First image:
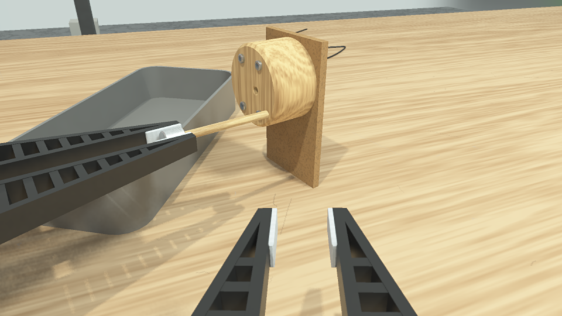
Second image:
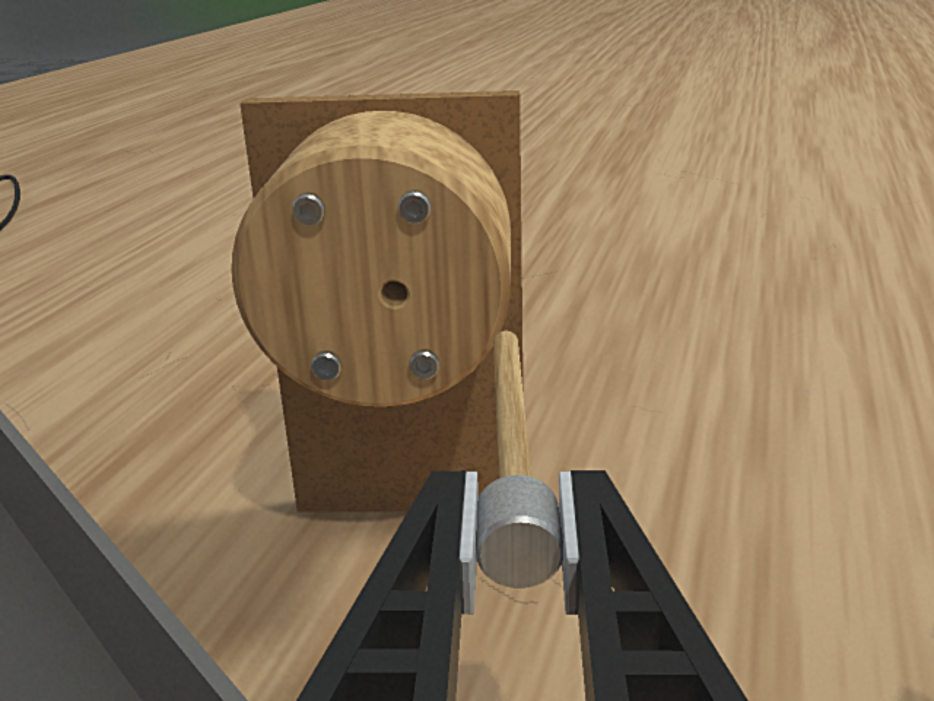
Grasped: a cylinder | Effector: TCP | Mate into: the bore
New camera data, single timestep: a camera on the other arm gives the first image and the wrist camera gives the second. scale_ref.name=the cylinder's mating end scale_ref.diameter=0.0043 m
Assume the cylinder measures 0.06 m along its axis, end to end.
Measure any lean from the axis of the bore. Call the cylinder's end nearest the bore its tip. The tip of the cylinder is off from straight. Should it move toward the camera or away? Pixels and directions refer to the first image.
toward
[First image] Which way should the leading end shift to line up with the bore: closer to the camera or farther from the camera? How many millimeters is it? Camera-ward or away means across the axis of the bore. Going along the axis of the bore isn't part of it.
Farther, 15.2 mm
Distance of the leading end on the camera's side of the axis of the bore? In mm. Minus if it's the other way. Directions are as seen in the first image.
+15.2
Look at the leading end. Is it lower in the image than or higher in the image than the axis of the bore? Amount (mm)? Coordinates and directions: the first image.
Lower, 14.4 mm
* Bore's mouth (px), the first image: [255, 90]
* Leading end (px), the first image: [266, 114]
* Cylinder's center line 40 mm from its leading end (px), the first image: [202, 131]
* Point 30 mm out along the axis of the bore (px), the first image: [209, 101]
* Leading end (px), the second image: [505, 341]
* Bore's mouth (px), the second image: [393, 294]
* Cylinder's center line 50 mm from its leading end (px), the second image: [516, 504]
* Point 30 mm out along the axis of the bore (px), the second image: [371, 372]
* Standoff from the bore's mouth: 5.7 mm
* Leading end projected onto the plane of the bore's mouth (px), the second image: [505, 327]
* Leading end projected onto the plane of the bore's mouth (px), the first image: [275, 111]
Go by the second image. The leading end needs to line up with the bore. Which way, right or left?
Left
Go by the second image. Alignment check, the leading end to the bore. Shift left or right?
Left
